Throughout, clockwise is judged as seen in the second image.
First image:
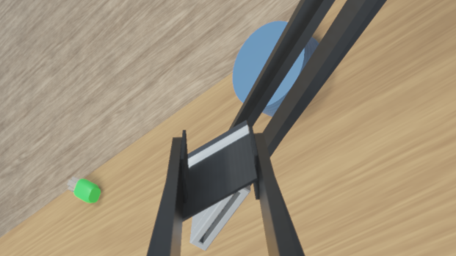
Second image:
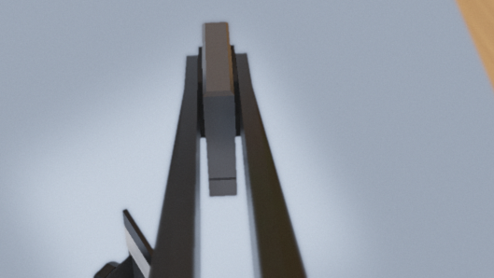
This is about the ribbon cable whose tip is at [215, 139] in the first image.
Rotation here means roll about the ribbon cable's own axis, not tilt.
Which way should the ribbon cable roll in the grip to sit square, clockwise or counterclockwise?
counterclockwise
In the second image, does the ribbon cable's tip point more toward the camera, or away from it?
toward
